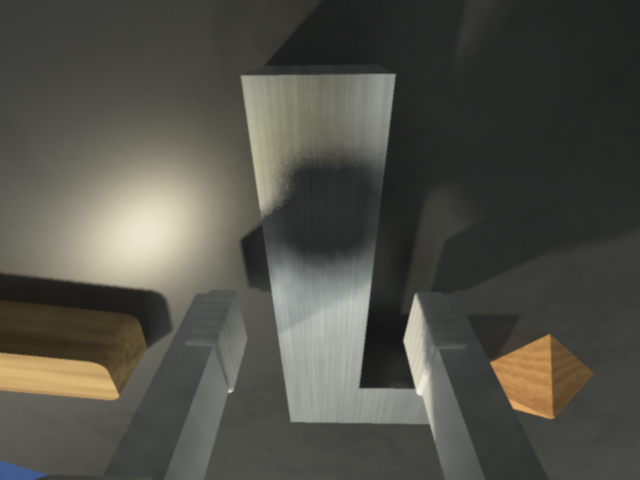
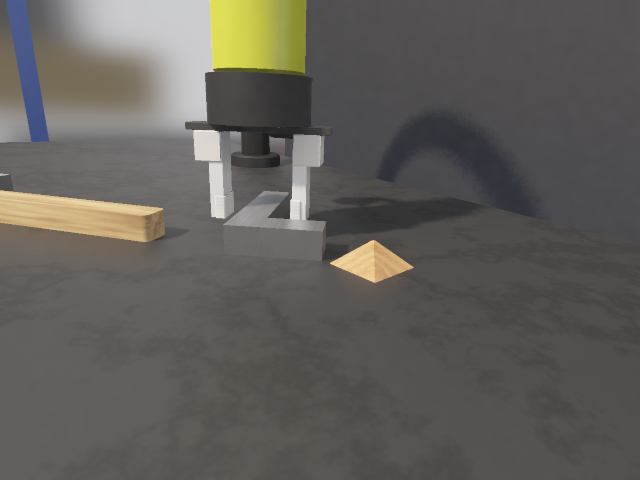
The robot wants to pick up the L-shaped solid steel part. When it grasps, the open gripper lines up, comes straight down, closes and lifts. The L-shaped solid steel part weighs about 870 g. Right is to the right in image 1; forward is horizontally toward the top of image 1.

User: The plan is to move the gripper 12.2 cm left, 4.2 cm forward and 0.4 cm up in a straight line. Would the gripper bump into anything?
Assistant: Yes
